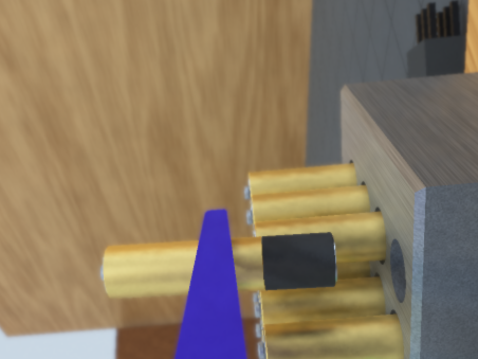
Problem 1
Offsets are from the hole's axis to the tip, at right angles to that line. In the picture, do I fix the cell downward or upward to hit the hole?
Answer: Fix it downward in the picture.
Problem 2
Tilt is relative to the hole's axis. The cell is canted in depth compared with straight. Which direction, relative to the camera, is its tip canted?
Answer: Toward the camera
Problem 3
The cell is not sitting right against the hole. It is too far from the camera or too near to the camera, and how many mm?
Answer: Too near to the camera, by 2 mm.
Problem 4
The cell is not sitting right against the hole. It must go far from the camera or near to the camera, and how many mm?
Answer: Far from the camera, by 2 mm.
